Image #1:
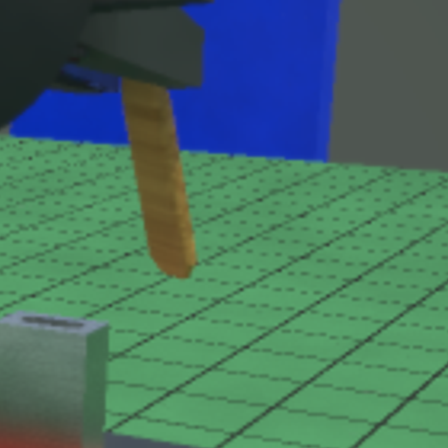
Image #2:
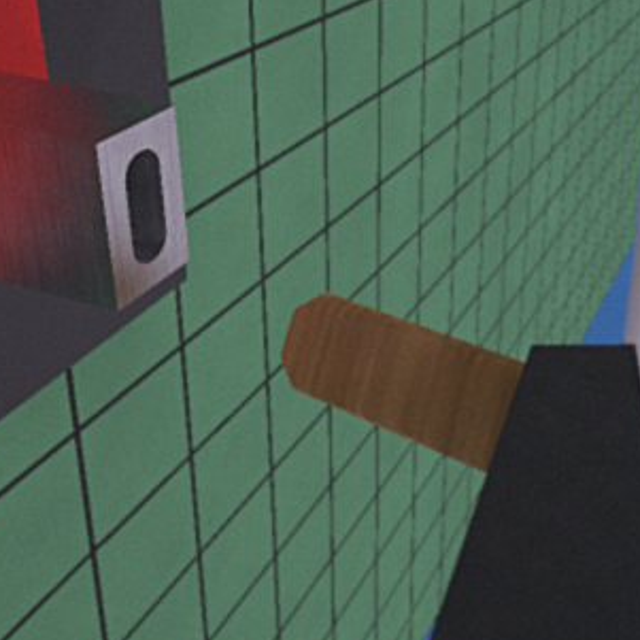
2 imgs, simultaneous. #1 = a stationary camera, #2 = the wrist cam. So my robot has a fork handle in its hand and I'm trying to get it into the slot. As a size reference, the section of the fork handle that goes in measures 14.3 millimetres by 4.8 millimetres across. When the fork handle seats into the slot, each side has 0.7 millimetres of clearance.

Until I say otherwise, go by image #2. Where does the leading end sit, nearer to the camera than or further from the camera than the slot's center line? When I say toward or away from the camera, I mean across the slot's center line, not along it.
further

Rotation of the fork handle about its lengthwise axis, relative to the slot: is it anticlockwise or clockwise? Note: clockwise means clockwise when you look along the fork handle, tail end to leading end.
clockwise

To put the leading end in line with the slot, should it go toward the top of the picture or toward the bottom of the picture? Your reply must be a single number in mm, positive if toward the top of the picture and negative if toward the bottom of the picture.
+11.6

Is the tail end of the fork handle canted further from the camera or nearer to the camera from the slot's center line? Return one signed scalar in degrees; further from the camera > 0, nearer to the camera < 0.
-17

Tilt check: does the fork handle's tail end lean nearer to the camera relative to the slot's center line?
yes

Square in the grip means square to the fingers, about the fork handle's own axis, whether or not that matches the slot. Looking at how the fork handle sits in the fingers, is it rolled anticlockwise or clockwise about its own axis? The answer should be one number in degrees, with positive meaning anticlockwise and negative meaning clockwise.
-31
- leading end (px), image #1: (175, 273)
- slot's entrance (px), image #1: (51, 322)
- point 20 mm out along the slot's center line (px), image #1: (55, 236)
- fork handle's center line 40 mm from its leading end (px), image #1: (147, 107)
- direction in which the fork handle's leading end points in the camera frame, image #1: [0.24, 0.87, 0.44]
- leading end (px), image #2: (294, 333)
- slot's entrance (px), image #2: (146, 207)
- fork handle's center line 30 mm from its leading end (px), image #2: (454, 396)
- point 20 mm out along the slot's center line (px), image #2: (288, 239)
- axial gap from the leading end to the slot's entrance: 11.8 mm
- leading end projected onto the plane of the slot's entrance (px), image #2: (222, 316)
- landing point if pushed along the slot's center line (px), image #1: (172, 324)
